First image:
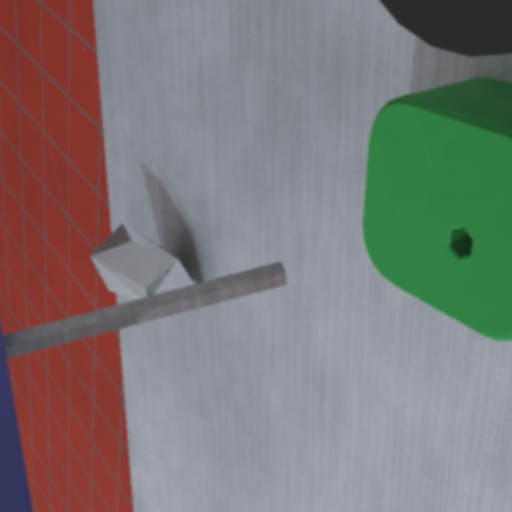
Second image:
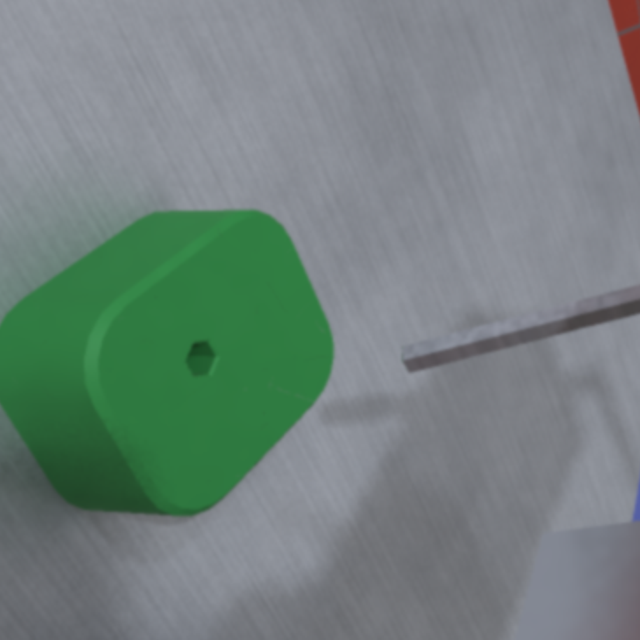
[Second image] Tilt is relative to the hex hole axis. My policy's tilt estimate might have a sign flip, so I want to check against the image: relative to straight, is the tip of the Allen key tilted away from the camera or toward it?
The tip is tilted toward the camera.

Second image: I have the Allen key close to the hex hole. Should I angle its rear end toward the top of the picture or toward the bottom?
Bottom

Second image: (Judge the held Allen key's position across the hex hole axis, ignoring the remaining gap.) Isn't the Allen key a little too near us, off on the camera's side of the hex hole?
No
